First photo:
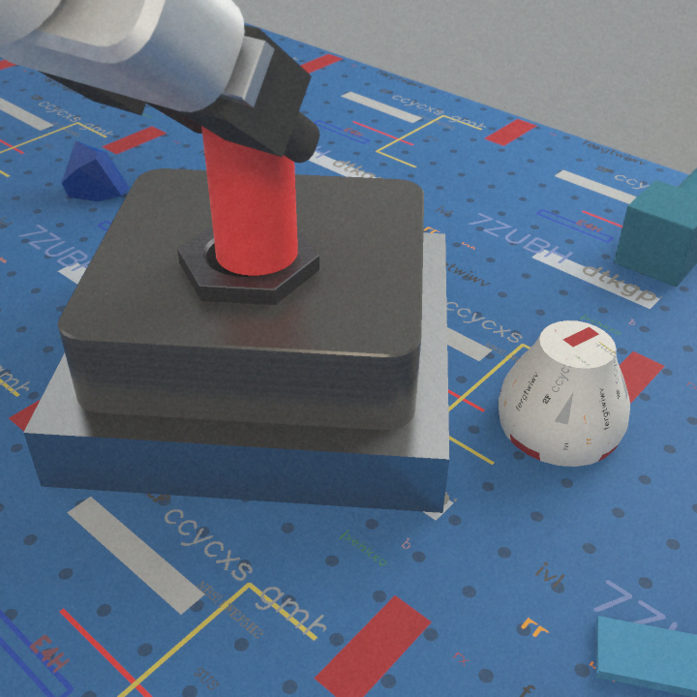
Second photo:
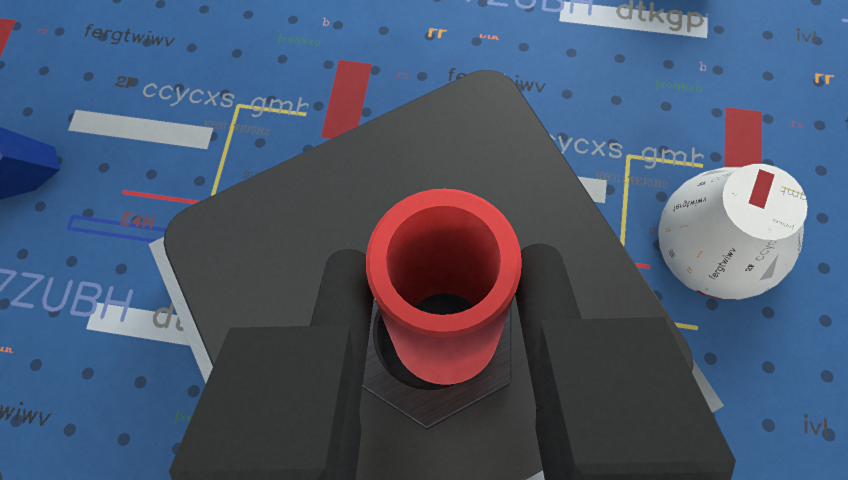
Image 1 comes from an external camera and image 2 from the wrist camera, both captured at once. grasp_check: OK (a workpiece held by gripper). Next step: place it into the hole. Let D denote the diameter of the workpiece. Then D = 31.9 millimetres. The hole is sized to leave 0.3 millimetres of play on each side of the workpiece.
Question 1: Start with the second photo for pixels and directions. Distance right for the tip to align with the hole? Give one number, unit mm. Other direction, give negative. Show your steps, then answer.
Tip at (445, 330), hole at (430, 331)
Gap along the axis ≈ 1.3 mm
Pushed straight in, it lands at (445, 331)
Its miss has a component of 15.0 px right
Scale that way ≈ 3.32 px/mm
Offset = 15.0 / 3.32 = 4.5 mm
Answer: -4.5

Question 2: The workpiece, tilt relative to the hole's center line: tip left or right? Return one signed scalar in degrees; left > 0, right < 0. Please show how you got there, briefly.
Tip at (445, 330)
50 mm back along its center line: (444, 286)
If it were straight, that would be at (445, 285)
The difference has a component of 1.0 px left
At about 4.33 px/mm, that's 1.0 / 4.33 = 0.2 mm
Its back end leans asin(0.2 / 50) = 0° that way
Answer: 0

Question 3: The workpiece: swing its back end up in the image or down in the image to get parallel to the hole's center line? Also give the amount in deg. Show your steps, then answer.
Tip at (445, 330)
50 mm back along its center line: (444, 286)
If it were straight, that would be at (445, 285)
The difference has a component of 0.1 px down in the image
At about 4.18 px/mm, that's 0.1 / 4.18 = 0.0 mm
Its back end leans asin(0.0 / 50) = 0° that way
Answer: 0°

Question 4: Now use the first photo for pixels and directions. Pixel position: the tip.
(256, 252)

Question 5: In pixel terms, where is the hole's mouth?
(247, 251)

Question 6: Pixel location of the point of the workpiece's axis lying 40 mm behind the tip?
(249, 158)

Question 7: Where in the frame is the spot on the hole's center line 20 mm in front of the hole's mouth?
(244, 206)

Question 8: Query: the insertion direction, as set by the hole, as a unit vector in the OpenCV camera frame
[-0.01, 0.77, 0.63]

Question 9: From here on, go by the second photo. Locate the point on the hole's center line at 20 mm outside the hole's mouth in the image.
(428, 316)

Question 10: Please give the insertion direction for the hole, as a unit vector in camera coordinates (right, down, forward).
[0.03, 0.33, 0.94]

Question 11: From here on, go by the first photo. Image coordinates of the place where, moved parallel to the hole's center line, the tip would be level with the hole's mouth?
(257, 254)

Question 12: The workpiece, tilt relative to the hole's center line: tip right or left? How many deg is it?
0°
